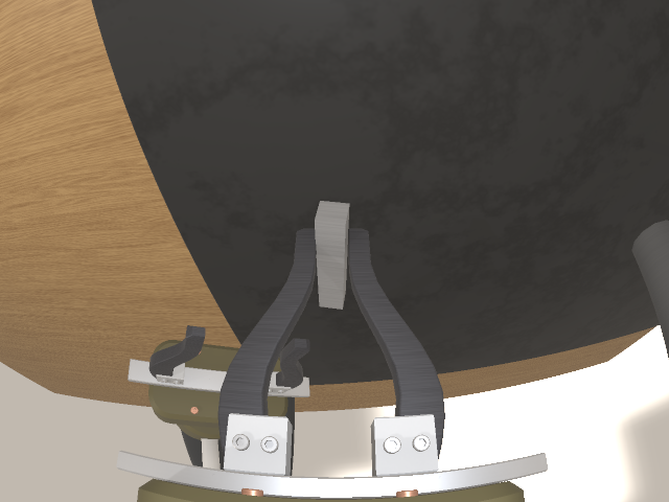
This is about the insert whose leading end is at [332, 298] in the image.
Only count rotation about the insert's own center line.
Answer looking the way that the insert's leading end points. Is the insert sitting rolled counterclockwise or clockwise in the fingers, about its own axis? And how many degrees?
8 degrees clockwise
